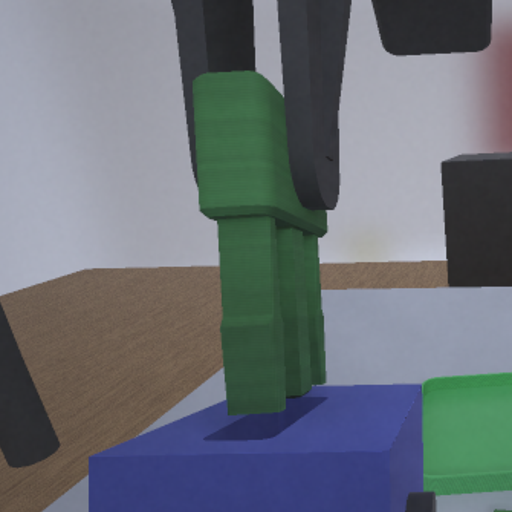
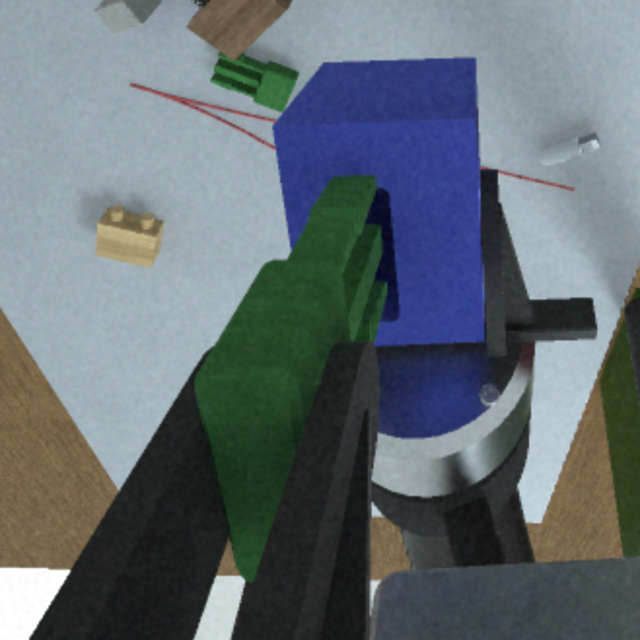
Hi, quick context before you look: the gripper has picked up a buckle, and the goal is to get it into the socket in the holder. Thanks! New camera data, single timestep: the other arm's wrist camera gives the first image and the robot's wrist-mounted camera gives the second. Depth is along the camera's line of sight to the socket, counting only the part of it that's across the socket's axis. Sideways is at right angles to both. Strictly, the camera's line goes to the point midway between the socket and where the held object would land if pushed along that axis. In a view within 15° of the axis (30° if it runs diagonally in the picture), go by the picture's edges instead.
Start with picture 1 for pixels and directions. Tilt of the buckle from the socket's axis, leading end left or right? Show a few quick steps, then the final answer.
Leading end at (284, 396)
30 mm back along its center line: (273, 210)
If it were straight, that would be at (282, 210)
The difference has a component of 9.2 px left
At about 6.59 px/mm, that's 9.2 / 6.59 = 1.4 mm
Its back end leans asin(1.4 / 30) = 3° that way, so its leading end points right
Answer: Right
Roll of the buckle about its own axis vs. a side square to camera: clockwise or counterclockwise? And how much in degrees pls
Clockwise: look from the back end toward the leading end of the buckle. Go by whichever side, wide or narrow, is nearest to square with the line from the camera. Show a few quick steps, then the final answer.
Across its leading end, its midline runs from (261, 397) to (307, 394)
Square to the camera, that would run from (259, 399) to (308, 393)
So it's rolled about 20° clockwise
Answer: Clockwise, 20°
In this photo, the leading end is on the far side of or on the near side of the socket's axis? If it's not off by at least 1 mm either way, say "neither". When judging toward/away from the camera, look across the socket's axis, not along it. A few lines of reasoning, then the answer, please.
Picture 1: leading end at (284, 396), socket at (276, 414)
Picture 2: leading end at (360, 236), socket at (369, 257)
Let g be the gap along the axis, d the offset away from picture 1's camera, and s the offset to the right in picture 1
s ≈ 1.1 mm
In picture 1 it looks 2.8 mm out along the axis: 0.98 g + 0.2 d = 2.8
In picture 2 it looks -3.0 mm out along the axis: 0.57 g - 0.64 d - 0.51 s = -3.0
Solving: g = 1.8 mm, d = 5.4 mm
Answer: Far side
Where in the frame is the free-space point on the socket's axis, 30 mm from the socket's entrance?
(275, 215)
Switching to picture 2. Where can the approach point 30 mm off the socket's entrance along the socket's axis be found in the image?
(332, 390)
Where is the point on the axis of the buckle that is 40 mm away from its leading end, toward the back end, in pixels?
(282, 437)
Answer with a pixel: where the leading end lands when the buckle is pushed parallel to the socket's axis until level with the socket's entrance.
(362, 231)
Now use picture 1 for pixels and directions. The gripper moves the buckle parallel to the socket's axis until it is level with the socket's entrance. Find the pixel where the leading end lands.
(284, 407)
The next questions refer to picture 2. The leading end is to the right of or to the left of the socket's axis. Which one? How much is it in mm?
Left, 2.6 mm
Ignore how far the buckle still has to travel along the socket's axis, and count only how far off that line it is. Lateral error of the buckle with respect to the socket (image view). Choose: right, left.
Left
